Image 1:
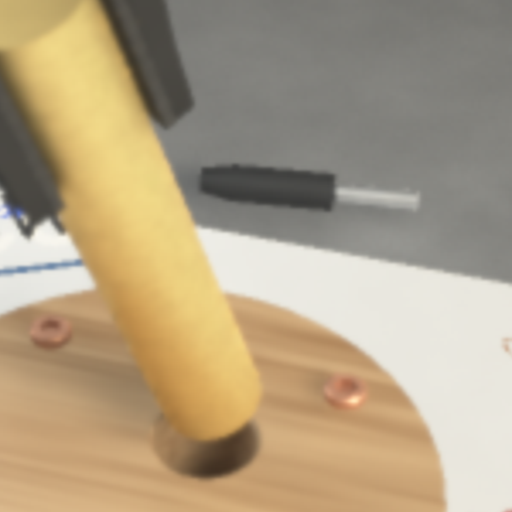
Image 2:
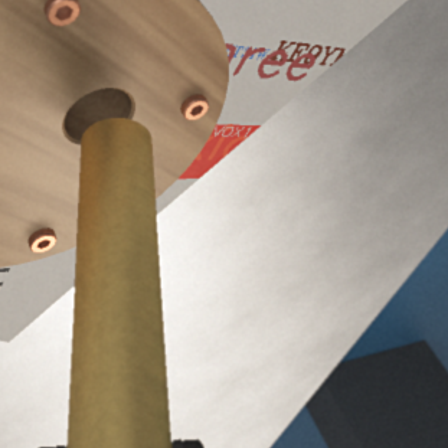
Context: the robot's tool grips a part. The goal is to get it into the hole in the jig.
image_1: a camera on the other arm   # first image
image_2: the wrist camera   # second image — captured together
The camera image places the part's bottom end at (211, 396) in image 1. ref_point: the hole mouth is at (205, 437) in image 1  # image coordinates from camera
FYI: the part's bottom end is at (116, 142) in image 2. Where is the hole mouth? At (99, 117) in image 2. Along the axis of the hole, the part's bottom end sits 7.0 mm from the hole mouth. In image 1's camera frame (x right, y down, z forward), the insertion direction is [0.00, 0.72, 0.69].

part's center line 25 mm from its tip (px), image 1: (155, 279)
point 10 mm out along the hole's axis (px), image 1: (206, 382)
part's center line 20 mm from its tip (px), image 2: (117, 240)
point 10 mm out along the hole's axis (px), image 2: (117, 156)
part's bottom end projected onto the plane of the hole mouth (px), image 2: (104, 115)
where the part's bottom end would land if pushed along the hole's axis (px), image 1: (210, 434)

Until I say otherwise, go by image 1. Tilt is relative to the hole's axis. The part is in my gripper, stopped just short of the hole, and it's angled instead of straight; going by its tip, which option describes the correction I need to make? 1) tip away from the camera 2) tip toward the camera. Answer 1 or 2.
2

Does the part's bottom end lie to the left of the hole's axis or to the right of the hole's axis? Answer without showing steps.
right

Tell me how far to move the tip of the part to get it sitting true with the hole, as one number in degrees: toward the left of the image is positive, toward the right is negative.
16°

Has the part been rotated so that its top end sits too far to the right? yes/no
no

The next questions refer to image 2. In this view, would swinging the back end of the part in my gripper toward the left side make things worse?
Yes

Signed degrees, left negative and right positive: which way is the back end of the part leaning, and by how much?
-19°

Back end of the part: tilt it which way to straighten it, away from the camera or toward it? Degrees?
Away from the camera, 6°

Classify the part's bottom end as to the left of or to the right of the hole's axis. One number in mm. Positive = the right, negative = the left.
1

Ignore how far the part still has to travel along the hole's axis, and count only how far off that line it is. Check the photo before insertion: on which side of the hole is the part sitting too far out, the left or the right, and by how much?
The right, 1 mm
